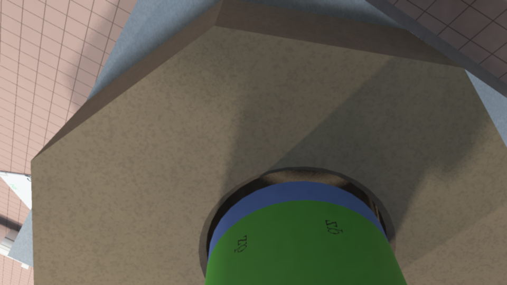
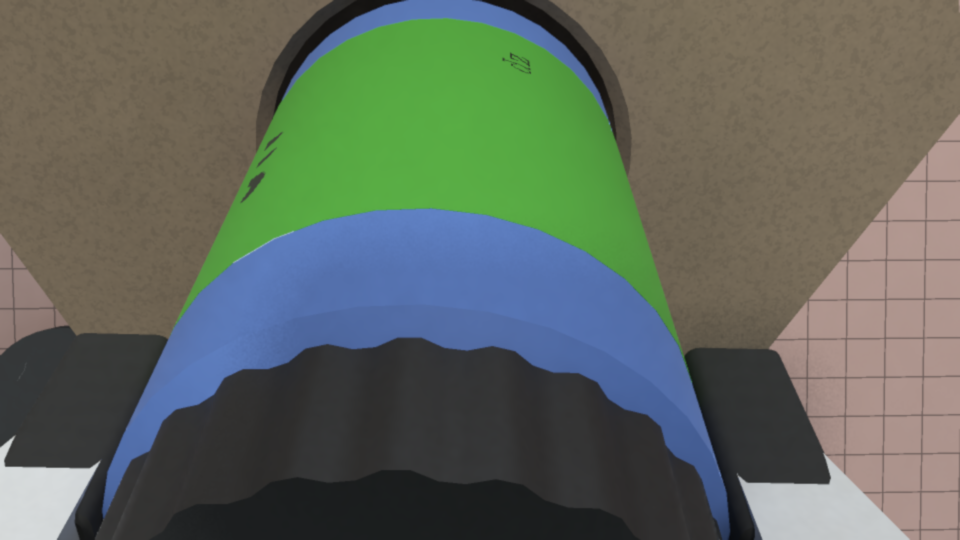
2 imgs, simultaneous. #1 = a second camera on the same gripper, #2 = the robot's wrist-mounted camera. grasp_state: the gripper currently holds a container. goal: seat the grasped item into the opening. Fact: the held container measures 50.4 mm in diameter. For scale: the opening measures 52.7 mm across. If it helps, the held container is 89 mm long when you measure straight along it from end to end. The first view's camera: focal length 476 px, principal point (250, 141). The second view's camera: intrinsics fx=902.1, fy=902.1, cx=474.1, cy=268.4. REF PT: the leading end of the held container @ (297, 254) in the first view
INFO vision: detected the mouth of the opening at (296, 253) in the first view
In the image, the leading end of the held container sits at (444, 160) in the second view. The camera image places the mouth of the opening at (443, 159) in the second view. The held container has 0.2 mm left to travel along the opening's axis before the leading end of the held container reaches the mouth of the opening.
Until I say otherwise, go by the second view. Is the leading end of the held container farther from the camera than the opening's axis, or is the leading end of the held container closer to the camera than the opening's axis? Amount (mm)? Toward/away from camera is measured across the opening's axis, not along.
0.0 mm

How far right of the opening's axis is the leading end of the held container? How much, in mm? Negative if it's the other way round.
0.0
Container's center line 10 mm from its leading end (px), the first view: (300, 277)
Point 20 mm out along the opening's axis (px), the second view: (439, 225)
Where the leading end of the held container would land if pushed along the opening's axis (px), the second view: (444, 160)
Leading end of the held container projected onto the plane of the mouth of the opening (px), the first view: (296, 253)

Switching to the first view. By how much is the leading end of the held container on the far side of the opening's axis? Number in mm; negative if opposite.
0.0
